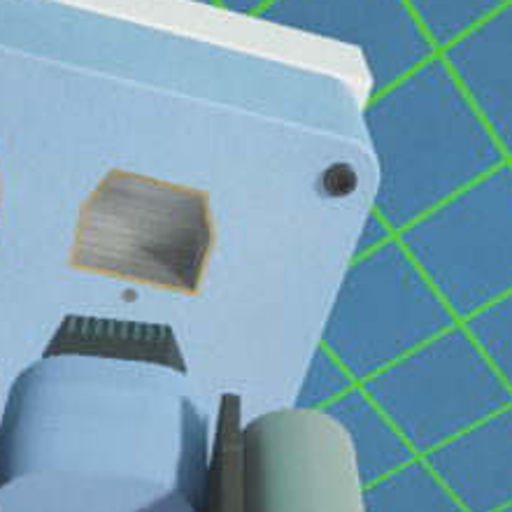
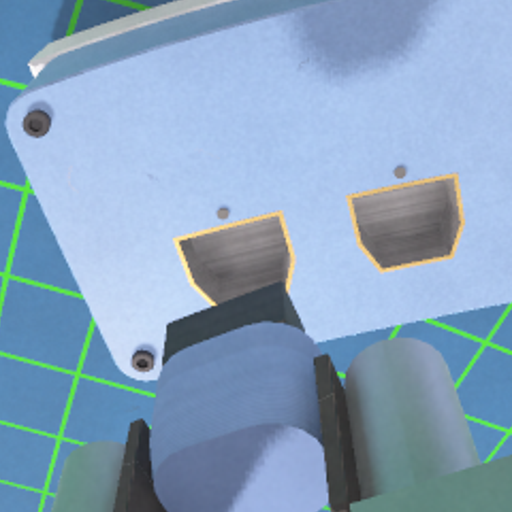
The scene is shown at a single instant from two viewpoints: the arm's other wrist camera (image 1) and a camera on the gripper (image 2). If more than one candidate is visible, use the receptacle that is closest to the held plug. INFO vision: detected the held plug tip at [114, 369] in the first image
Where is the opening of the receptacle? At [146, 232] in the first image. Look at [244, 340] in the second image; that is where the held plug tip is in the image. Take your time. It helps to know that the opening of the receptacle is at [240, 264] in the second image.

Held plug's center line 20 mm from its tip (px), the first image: [100, 482]
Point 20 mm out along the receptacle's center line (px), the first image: [139, 308]
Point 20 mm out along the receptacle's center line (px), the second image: [239, 328]
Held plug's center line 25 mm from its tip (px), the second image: [245, 467]
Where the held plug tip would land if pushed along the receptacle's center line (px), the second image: [243, 244]
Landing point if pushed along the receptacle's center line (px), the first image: [128, 252]
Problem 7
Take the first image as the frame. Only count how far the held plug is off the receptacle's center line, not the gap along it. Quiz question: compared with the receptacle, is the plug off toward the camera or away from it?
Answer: Away from it
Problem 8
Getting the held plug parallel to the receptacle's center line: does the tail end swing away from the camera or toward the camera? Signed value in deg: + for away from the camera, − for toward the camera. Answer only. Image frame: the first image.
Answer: 0
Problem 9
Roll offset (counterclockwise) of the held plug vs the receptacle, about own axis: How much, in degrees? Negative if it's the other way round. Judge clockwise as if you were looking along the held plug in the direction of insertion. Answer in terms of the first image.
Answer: 8
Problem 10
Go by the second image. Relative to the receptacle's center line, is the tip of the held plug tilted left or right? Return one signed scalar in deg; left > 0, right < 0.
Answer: 0
